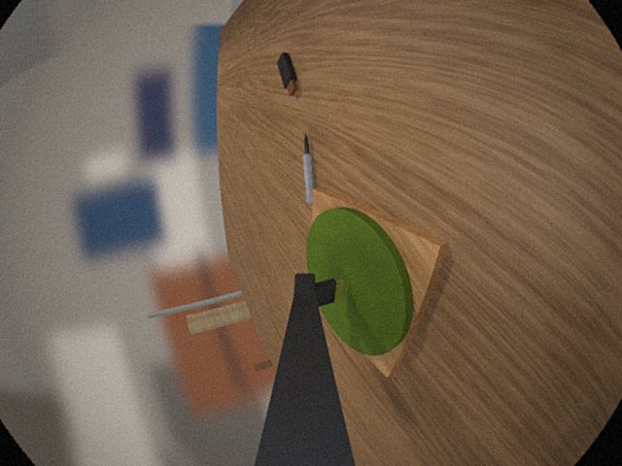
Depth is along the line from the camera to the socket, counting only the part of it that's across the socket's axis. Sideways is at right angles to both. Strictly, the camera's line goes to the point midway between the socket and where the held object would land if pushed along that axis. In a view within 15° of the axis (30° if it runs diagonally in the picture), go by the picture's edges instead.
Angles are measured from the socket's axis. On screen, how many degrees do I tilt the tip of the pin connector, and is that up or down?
7°, up
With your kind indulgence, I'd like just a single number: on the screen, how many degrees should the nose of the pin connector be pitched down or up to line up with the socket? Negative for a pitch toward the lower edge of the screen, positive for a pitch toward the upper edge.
+7°
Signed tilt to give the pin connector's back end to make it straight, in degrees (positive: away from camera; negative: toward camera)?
-6°
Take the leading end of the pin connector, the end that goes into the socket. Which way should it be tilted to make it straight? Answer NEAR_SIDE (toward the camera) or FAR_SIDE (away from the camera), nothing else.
FAR_SIDE
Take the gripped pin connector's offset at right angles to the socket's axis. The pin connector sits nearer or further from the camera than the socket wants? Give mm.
Further, 3.5 mm.
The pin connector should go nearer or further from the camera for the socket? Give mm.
Nearer, 3.5 mm.
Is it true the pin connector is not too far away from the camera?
No
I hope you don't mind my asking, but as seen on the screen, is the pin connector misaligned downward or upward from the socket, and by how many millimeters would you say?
Upward, 11.4 mm
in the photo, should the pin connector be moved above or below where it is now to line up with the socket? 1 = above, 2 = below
2
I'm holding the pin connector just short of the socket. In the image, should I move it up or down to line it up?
down
